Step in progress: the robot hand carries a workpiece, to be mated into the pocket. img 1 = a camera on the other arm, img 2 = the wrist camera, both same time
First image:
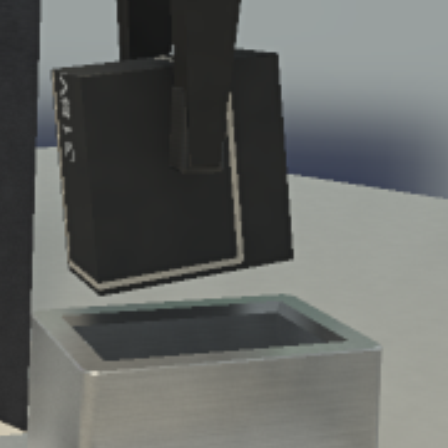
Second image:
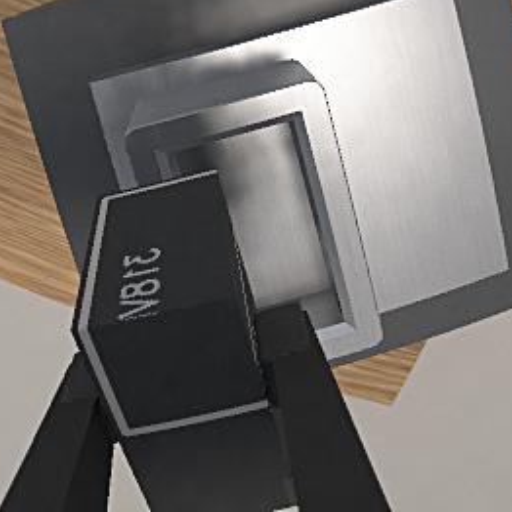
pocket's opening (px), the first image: (201, 328)
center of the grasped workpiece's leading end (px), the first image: (179, 265)
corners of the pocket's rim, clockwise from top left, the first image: (71, 317), (276, 303), (336, 338), (111, 357)
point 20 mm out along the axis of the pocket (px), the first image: (204, 234)
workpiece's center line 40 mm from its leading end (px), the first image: (165, 89)
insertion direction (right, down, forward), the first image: [-0.03, 1.00, 0.02]
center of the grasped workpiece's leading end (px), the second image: (187, 279)
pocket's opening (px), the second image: (260, 246)
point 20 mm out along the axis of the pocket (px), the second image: (268, 284)
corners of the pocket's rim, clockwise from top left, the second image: (166, 156), (294, 121), (346, 326), (226, 358)
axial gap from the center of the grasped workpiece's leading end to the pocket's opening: 9.7 mm
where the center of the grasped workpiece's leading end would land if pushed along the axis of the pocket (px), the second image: (187, 261)
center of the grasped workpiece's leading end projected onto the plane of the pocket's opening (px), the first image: (178, 307)
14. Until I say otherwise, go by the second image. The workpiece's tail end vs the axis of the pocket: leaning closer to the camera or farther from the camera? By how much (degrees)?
farther, 7°
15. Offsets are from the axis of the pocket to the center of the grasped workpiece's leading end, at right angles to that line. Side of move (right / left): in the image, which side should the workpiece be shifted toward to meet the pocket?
Right
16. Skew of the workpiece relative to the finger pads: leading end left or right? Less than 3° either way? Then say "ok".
ok
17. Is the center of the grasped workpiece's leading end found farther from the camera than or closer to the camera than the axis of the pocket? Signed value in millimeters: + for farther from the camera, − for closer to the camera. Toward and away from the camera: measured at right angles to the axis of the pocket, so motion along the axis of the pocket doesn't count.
1.7
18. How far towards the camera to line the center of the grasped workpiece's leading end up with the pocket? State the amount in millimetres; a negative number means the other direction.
1.7
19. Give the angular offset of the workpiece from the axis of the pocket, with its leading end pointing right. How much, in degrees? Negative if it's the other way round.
-1
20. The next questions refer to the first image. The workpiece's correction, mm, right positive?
5.2 mm
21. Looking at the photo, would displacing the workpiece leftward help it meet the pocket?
No
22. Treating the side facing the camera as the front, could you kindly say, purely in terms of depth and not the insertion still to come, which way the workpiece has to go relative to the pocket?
Toward the front
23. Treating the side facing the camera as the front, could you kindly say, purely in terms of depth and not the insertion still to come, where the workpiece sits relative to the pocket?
Behind it
